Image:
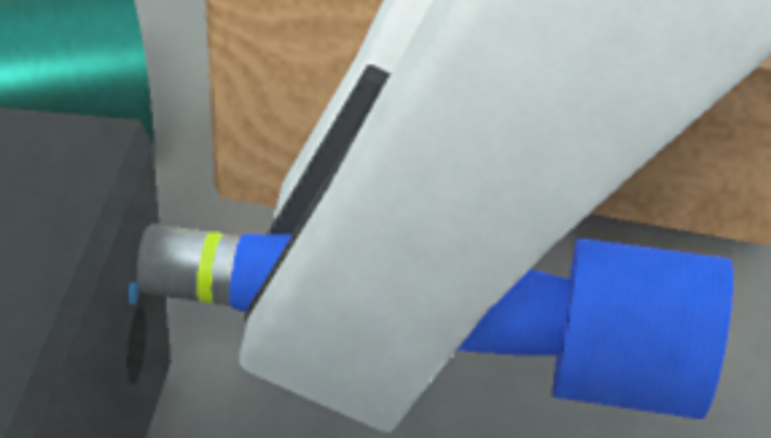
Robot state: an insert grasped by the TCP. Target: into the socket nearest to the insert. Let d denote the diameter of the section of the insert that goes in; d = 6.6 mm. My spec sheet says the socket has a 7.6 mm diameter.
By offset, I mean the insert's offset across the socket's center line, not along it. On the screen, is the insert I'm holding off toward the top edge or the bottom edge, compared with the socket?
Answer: top
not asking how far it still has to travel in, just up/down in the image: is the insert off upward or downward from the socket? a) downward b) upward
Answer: b
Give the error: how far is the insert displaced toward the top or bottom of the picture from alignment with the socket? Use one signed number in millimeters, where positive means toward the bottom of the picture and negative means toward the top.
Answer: -8 mm
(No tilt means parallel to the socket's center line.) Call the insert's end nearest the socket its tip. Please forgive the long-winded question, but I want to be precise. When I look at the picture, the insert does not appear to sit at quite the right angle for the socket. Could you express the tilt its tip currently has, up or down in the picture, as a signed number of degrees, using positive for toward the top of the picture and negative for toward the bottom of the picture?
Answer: +2°
